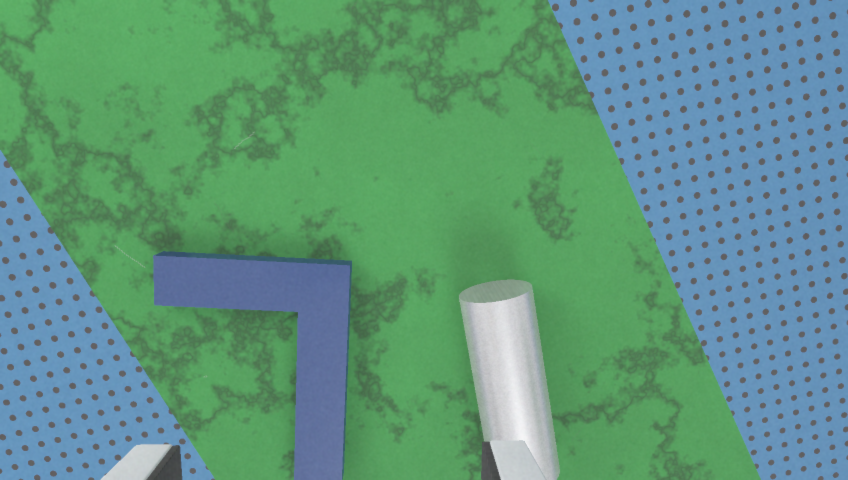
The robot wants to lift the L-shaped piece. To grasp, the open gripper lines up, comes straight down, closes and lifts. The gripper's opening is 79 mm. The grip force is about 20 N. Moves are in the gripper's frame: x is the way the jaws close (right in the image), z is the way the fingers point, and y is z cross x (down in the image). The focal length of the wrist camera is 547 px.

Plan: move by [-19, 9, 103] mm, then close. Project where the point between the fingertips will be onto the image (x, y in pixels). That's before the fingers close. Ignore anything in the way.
[319, 350]

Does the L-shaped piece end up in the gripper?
No

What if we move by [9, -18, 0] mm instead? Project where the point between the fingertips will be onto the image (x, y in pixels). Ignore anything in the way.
[366, 398]
